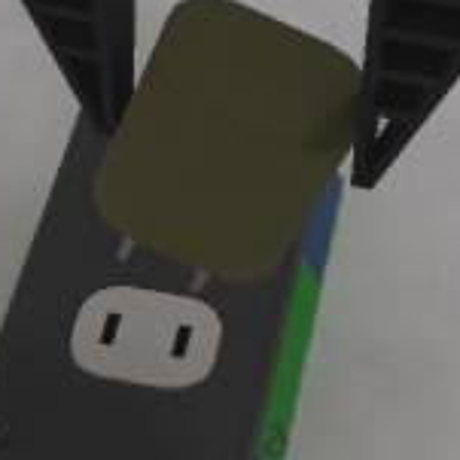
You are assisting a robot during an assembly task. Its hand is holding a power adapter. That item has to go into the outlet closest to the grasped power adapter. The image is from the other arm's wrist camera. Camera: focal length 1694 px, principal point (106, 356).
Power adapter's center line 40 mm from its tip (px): (246, 106)
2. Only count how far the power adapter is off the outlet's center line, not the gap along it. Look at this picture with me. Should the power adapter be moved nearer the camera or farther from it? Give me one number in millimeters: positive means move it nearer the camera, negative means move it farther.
-4.8 mm
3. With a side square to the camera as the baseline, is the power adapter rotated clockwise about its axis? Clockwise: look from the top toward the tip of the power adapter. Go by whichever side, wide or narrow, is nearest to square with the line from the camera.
No
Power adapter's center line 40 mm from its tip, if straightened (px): (162, 79)
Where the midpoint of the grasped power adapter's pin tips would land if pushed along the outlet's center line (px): (161, 357)
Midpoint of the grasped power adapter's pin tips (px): (161, 262)
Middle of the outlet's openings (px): (145, 335)
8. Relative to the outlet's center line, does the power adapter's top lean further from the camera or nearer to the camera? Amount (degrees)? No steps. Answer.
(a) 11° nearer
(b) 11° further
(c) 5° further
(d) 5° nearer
d
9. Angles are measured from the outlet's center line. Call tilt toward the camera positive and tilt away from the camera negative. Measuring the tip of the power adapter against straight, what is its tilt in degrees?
-5°
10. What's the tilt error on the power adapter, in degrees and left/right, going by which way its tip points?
17° left
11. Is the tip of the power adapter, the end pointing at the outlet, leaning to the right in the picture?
No
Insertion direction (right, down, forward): [0.03, 0.61, 0.80]
